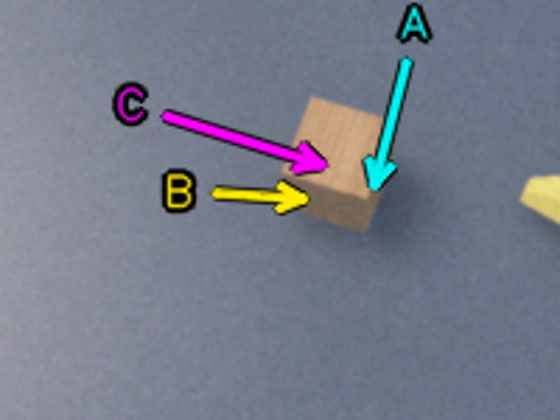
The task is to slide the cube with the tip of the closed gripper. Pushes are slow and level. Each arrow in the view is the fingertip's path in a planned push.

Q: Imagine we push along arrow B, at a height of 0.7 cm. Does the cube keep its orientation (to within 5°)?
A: No
